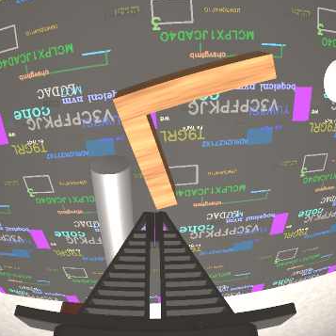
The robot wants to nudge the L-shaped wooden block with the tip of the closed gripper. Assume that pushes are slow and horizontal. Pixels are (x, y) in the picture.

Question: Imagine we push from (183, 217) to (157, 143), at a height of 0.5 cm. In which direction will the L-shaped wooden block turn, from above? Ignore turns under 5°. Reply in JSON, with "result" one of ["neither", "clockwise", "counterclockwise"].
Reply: {"result": "clockwise"}
